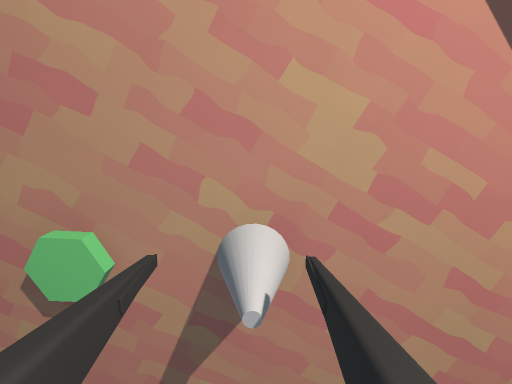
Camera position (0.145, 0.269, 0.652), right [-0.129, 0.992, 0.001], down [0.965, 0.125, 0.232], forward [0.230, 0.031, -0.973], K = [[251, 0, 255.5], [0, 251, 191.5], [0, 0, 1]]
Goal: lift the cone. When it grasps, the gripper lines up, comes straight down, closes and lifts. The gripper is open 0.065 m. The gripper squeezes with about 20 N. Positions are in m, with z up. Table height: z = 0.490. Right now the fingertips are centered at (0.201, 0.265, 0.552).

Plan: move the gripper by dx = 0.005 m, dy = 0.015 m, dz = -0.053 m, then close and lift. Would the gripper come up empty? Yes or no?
Yes
